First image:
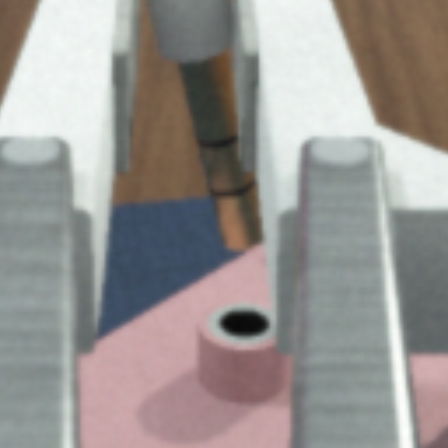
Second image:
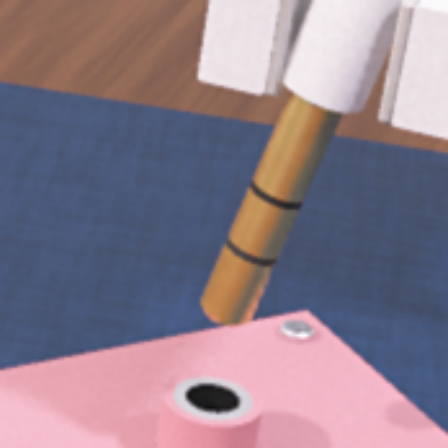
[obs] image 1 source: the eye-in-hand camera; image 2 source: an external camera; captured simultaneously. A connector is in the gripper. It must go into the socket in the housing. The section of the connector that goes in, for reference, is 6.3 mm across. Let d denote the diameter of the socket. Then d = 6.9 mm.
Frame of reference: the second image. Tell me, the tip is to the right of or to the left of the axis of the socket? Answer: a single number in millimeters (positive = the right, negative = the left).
0

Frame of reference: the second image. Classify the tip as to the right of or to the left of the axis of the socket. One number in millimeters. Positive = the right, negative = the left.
0

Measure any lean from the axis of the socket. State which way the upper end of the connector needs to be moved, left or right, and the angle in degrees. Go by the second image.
Left, 13 degrees

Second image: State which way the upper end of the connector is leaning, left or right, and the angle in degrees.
Right, 13 degrees

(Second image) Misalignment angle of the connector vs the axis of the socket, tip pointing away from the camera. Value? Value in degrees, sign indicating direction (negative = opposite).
-4

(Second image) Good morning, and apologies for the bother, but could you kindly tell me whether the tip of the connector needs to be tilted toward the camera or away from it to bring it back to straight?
Away

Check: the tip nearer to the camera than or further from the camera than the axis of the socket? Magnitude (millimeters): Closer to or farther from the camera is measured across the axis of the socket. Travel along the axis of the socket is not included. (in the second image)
nearer, 1 mm

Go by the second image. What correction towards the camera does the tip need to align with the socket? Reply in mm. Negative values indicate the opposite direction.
-1
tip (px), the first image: (246, 240)
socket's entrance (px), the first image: (244, 323)
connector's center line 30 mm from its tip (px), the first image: (197, 41)
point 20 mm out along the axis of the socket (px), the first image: (245, 187)
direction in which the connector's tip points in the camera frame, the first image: [0.22, 0.91, 0.36]
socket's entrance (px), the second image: (212, 398)
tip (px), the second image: (222, 316)
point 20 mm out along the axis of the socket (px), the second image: (236, 252)
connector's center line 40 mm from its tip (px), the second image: (358, 8)
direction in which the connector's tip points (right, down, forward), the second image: [-0.32, 0.80, 0.50]
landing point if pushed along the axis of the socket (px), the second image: (209, 401)
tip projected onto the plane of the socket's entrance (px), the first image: (245, 319)

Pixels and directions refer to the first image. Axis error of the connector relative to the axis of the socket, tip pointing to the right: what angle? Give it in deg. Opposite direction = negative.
12

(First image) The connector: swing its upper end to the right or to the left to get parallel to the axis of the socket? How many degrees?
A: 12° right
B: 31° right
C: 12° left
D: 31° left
A
